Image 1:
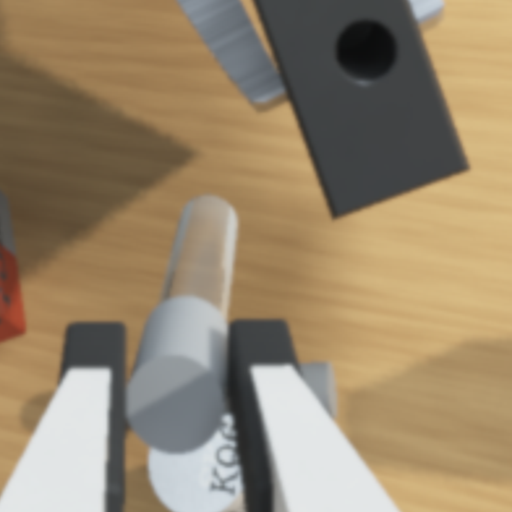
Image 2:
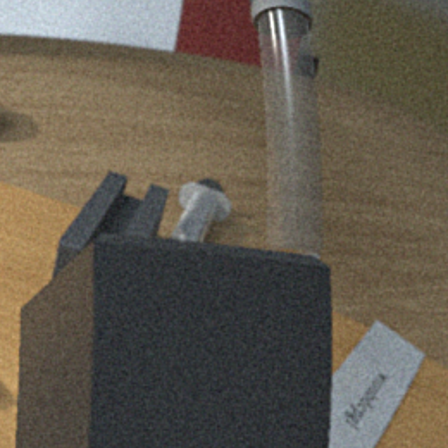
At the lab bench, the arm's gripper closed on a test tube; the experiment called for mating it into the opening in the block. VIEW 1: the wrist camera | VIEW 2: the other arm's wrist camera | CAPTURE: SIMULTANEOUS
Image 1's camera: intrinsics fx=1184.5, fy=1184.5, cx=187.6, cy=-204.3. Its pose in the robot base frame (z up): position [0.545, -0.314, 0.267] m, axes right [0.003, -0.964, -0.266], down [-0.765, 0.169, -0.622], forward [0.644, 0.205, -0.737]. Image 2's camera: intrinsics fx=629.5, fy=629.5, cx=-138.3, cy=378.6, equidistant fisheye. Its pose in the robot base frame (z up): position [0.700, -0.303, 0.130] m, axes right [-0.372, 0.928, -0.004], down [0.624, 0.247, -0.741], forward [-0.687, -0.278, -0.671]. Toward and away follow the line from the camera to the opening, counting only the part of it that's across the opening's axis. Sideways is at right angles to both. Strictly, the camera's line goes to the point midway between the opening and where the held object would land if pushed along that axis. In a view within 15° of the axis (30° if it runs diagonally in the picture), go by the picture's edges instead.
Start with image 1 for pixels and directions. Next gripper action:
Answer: Swing the test tube's tail end 5° to the right and 2° further from the camera, pivoting on its tip. Shift the test tube 31 mm to the right and 15 mm nearer to the camera. Then guide it straight in.
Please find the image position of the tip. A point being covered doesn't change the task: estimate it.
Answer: x=208, y=221
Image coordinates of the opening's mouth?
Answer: x=365, y=51
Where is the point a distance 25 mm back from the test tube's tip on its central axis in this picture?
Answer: x=196, y=288
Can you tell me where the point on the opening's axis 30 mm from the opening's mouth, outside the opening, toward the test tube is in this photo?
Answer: x=400, y=100
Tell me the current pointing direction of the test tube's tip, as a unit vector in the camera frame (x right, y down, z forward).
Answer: [0.08, 0.01, 1.00]
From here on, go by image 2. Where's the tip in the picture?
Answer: x=295, y=255
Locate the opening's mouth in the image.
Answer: x=130, y=276
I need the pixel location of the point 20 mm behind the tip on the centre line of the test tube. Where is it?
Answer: x=293, y=131
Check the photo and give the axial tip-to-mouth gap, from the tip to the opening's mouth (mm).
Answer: 8
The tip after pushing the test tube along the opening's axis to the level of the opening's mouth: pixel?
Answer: x=297, y=310
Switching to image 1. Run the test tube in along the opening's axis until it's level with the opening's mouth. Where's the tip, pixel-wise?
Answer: x=207, y=203
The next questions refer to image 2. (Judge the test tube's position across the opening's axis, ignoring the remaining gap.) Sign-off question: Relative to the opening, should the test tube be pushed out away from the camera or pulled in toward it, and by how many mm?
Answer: In toward the camera, 27 mm
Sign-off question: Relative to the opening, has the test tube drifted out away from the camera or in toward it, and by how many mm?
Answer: Out away from the camera, 27 mm
